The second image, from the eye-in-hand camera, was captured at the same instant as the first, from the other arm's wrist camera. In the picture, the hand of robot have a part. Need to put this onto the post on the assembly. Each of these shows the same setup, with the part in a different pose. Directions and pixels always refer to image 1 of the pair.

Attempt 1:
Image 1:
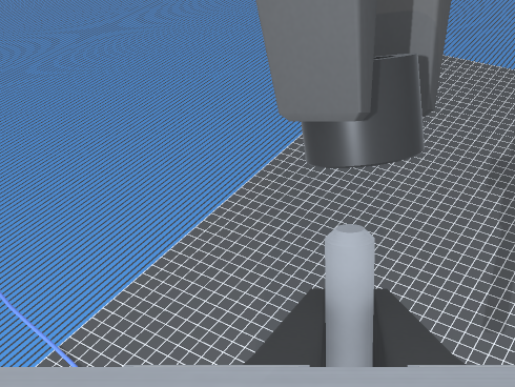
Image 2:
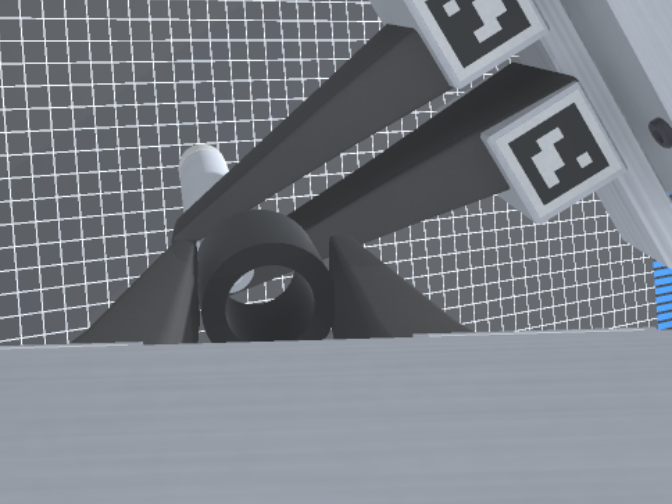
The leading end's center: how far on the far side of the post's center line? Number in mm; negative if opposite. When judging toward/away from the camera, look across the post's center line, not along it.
-4.5

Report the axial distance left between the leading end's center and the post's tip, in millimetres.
12.7 mm

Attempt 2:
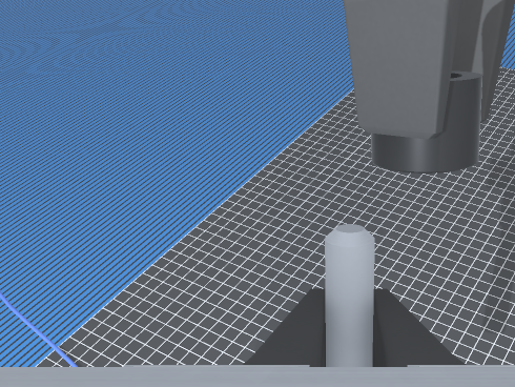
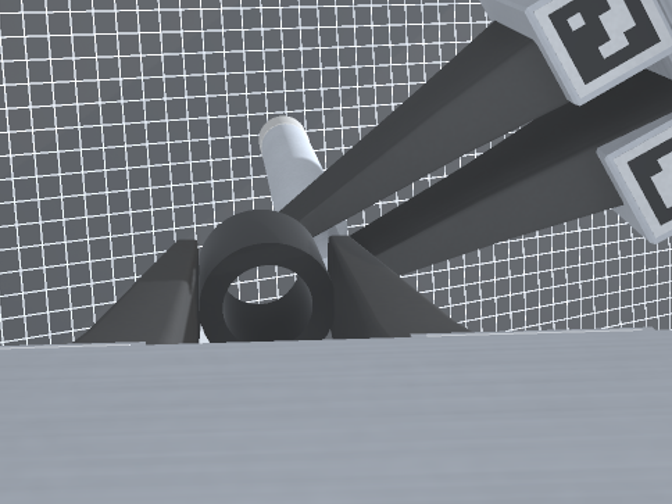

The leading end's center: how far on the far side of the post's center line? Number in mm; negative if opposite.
7.3

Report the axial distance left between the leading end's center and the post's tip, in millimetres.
9.7 mm
